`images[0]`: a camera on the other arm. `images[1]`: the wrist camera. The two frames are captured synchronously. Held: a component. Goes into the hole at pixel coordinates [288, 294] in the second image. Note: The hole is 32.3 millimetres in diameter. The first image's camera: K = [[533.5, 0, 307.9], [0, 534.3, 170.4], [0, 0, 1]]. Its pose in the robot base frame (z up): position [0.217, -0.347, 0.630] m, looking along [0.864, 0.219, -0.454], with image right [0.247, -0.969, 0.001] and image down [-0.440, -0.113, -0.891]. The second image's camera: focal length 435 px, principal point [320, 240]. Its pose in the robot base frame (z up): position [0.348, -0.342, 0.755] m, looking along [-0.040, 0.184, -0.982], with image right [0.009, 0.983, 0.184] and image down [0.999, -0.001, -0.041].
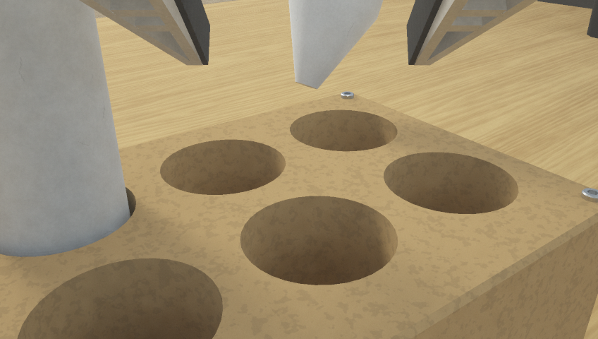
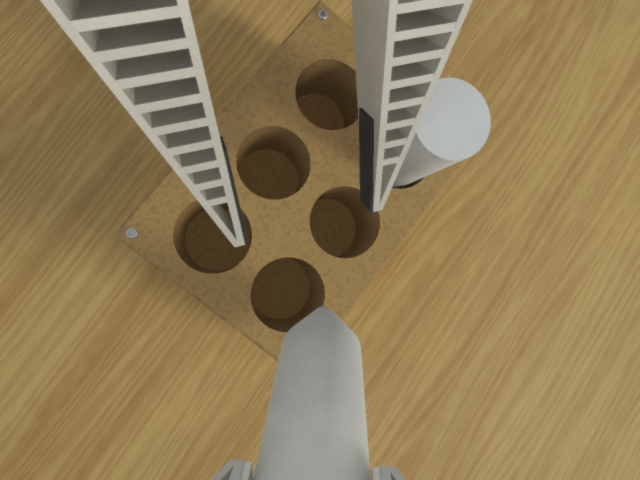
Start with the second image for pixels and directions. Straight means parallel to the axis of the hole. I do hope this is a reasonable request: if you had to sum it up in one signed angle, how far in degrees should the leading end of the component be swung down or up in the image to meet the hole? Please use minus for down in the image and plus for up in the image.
-24.4°
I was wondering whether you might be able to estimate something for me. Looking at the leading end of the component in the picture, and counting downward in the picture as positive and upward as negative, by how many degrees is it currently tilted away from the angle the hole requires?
-24.4°
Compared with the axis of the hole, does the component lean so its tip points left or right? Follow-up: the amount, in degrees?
right, 12.1°
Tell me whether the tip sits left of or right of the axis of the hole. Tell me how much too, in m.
right, 0.0135 m
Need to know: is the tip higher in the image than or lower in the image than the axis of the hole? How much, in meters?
lower, 0.0072 m
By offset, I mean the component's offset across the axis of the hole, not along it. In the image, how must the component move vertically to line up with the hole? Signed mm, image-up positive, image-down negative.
+7.2 mm
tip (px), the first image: [306, 85]
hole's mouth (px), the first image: [343, 128]
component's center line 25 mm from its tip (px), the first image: [331, 6]
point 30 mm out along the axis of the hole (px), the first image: [346, 27]
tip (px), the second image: [323, 313]
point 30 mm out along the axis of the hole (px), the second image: [297, 301]
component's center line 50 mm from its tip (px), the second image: [317, 400]
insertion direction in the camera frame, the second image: [-0.18, 0.04, 0.98]
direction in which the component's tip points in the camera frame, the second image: [0.04, -0.38, 0.93]
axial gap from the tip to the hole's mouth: 0.0101 m
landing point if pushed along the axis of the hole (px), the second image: [319, 310]
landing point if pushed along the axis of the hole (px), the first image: [306, 116]
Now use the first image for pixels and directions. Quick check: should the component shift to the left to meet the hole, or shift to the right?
It should shift to the right.
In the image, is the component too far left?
Yes
